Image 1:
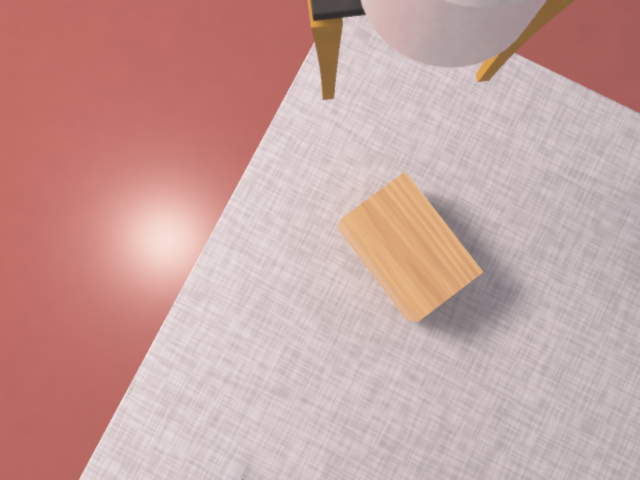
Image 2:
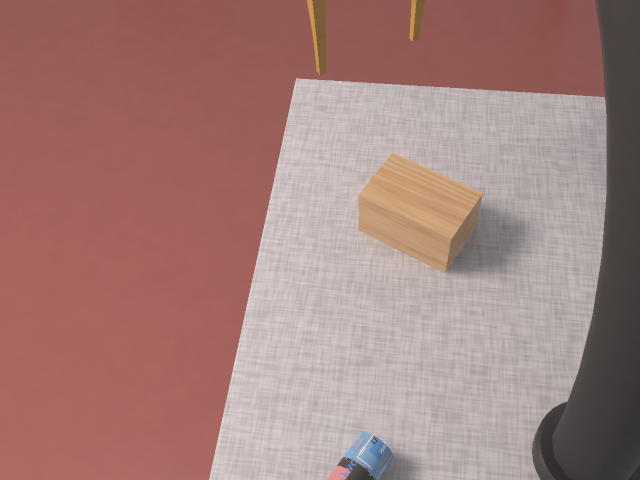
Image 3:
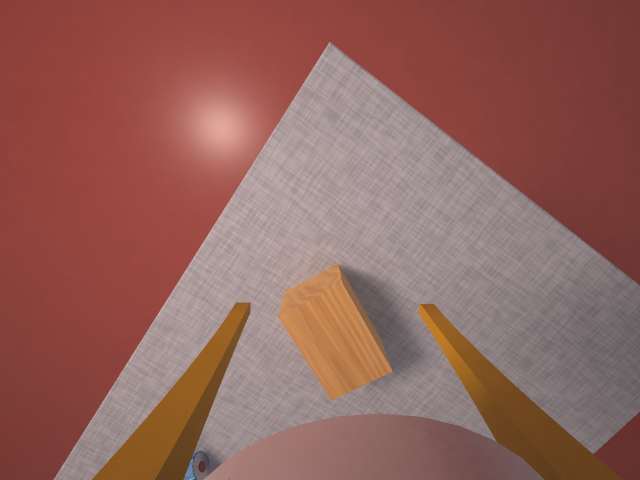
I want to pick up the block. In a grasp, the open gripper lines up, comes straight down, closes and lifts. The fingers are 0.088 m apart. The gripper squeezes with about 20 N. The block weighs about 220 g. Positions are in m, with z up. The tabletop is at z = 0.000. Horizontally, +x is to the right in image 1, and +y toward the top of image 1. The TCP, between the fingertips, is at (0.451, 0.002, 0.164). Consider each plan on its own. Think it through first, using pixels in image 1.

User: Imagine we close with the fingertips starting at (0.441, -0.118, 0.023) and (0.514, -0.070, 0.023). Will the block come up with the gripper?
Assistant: Open fingertips: (368, 289) and (455, 232)
Their height above the table: 0.023 m
Way in: clear.
The fingers overlap it by 0.034 m from their tips.
Width at the pads: 0.064 m
Once gripped, the pads press on it head-on.
Weight: about 220 g
Center of mass: (405, 249), 0.011 m horizontally from the middle of where it's gripped
The pads can hold that.
Answer: Yes

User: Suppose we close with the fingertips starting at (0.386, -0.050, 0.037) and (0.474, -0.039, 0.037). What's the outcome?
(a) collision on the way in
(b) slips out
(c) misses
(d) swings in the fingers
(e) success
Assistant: Open fingertips: (303, 205) and (409, 192)
Their height above the table: 0.037 m
Way in: a finger hits the block at (415, 184).
Answer: a

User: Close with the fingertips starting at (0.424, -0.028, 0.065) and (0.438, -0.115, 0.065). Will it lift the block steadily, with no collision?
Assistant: Open fingertips: (350, 171) and (369, 283)
Their height above the table: 0.065 m
Way in: clear.
Between the pads: nothing. They close 0.008 m short of it.
Answer: No

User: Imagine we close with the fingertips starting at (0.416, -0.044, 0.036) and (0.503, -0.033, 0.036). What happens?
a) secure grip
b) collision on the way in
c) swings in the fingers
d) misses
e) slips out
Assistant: Open fingertips: (338, 198) and (444, 185)
Their height above the table: 0.036 m
Way in: clear.
The fingers overlap it by 0.020 m from their tips.
They meet a corner or a slope.
That's too steep for friction to hold.
Answer: e

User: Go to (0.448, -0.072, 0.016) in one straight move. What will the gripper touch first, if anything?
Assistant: Path of the gripper's tip: (405, 86) to (376, 235)
Height above the table: 0.164 m to 0.016 m
After 0.141 m, a finger hits the block at (437, 213).
Answer: The block

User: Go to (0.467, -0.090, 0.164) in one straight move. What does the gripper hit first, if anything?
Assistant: Path of the gripper's tip: (405, 86) to (434, 237)
Height above the table: 0.164 m to 0.164 m
Nothing is in the way.
Answer: Nothing
